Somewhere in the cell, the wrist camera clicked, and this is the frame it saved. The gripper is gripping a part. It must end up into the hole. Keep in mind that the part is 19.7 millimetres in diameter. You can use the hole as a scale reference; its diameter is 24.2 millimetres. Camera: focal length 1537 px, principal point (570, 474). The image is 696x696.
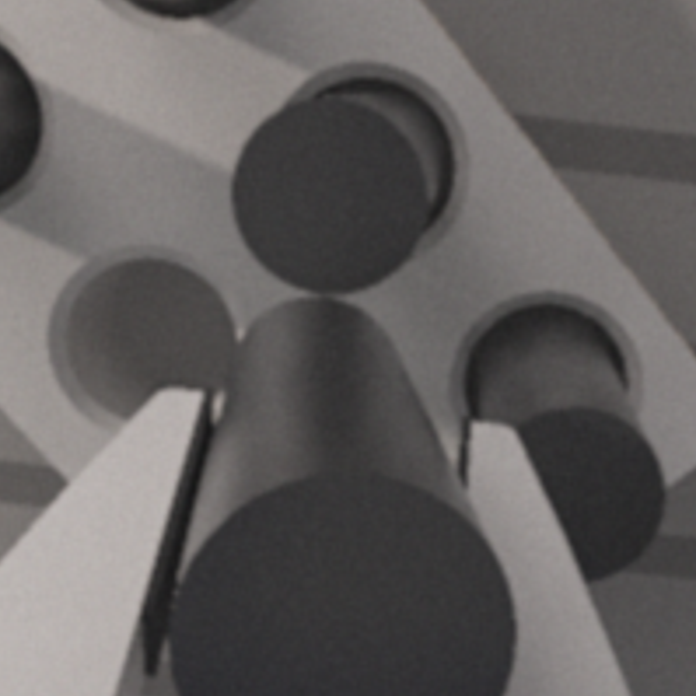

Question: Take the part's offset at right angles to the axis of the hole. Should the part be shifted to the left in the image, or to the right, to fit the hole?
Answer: It should be shifted to the left.
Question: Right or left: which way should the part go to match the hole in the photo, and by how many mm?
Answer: Left, 27.6 mm
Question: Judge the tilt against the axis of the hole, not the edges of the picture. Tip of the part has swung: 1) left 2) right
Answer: 1
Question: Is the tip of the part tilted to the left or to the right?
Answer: The tip is tilted to the left.
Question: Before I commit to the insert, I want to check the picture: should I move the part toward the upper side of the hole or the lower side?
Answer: Move it toward the lower side in the picture.
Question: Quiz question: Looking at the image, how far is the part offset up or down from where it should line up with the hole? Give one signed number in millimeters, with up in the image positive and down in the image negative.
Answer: +2.7 mm
